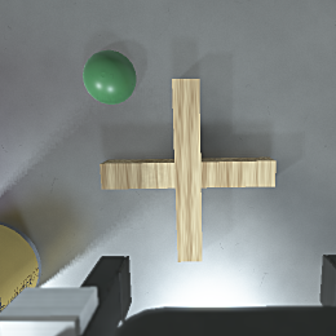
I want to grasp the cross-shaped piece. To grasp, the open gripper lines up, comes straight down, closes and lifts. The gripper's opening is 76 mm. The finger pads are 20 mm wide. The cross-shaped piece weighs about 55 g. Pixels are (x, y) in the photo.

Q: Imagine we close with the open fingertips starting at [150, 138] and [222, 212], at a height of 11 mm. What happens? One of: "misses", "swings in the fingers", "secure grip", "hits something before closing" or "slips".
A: secure grip
